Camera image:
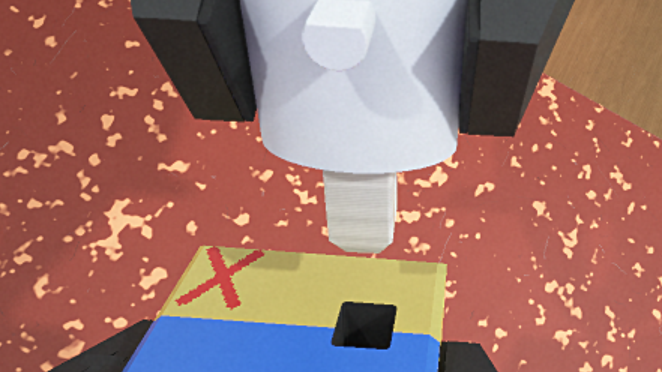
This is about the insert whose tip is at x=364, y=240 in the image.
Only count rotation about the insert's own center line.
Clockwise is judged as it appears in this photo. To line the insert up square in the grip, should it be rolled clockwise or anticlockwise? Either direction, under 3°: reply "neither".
neither
